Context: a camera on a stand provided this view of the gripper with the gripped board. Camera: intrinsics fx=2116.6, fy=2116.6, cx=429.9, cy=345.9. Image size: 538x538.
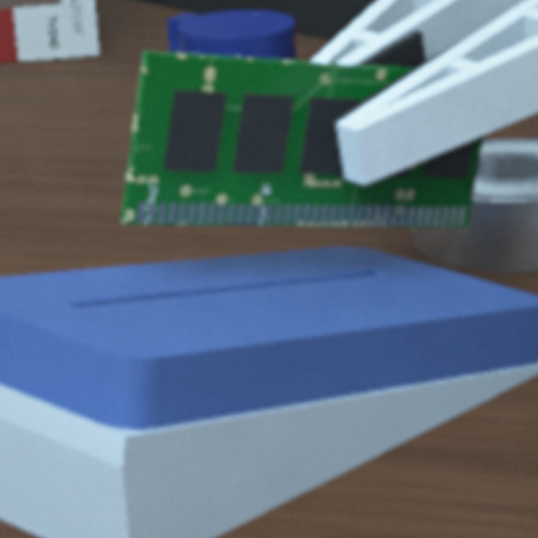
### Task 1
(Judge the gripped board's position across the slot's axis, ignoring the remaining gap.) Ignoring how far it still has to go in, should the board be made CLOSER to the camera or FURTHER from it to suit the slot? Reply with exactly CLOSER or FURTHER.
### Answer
CLOSER

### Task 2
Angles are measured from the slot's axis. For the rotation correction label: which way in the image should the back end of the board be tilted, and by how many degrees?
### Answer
Left, 2.9°

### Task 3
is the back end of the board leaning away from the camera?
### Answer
no

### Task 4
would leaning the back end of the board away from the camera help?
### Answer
yes

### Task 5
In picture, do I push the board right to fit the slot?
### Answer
No
